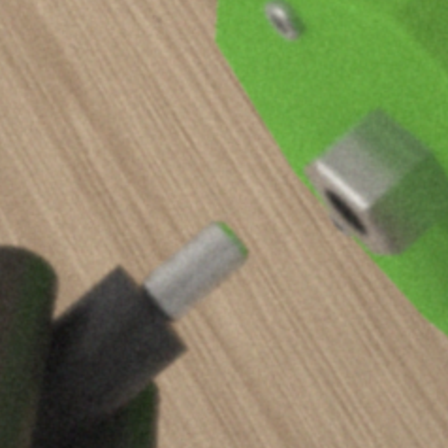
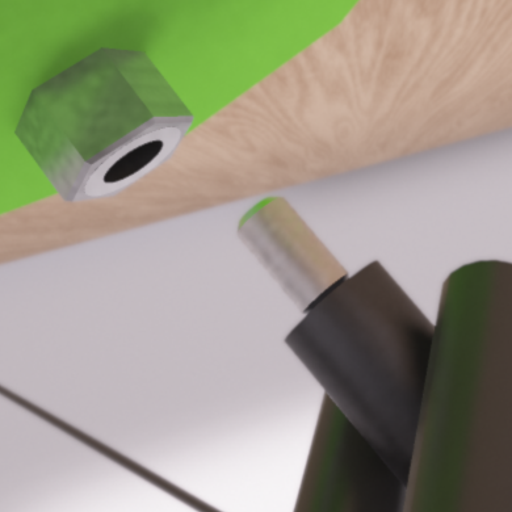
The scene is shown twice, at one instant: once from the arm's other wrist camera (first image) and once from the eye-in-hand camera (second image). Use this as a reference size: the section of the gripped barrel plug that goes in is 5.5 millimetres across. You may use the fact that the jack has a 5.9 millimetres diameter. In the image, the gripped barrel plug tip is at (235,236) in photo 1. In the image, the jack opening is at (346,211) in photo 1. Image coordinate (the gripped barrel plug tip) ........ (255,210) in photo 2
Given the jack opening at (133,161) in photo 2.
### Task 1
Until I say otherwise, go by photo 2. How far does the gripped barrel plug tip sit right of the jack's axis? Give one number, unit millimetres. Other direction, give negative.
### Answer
6
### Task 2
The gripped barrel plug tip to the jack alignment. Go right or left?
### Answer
Left
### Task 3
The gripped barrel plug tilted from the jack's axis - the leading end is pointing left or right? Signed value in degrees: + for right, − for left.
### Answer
-3
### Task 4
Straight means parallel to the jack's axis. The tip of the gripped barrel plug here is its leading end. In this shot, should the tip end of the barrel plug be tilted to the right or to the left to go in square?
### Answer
It should be tilted to the right.
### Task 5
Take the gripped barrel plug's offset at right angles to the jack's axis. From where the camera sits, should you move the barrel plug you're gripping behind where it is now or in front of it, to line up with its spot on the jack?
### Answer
In front
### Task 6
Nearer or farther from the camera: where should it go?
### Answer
nearer
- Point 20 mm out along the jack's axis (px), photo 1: (185,349)
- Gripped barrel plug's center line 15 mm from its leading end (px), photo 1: (123,332)
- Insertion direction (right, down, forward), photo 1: [0.77, -0.63, 0.09]
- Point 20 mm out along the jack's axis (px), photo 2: (269,342)
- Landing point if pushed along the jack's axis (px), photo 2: (198,136)
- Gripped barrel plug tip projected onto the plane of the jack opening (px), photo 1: (301,180)
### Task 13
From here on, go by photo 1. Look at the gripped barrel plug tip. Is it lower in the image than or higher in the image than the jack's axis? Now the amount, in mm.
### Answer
5 mm higher
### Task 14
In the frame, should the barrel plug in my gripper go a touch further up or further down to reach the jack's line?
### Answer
down
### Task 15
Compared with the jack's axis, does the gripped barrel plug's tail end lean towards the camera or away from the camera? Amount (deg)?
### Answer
3 degrees away
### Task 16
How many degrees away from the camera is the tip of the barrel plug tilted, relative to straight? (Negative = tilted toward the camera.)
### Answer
-3°
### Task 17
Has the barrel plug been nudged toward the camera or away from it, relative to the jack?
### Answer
Away from it
